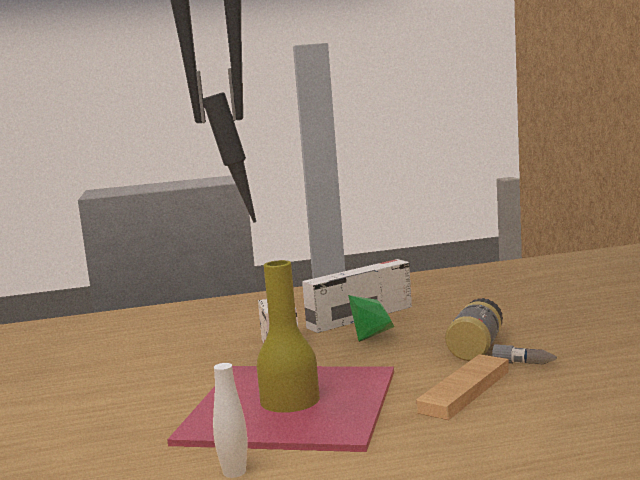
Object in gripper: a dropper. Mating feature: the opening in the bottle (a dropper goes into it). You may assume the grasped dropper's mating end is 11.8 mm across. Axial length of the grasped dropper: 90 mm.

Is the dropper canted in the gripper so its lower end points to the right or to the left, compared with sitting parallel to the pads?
right
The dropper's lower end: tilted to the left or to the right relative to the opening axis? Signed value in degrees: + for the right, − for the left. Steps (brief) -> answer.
Lower end at (254, 222)
50 mm back along its center line: (232, 153)
If it were straight, that would be at (247, 149)
The difference has a component of 15.9 px to the left
At about 1.48 px/mm, that's 15.9 / 1.48 = 10.7 mm
Its tail end leans asin(10.7 / 50) = 12° that way, so its lower end points to the right
=> 12
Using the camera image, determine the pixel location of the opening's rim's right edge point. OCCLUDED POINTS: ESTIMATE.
(287, 262)
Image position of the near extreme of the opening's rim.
(277, 265)
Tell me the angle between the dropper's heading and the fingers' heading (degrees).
13°
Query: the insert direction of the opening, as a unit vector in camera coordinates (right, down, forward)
[0.08, 0.98, 0.20]
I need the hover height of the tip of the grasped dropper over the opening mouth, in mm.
32.9 mm
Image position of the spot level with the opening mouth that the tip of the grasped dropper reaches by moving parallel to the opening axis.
(259, 268)
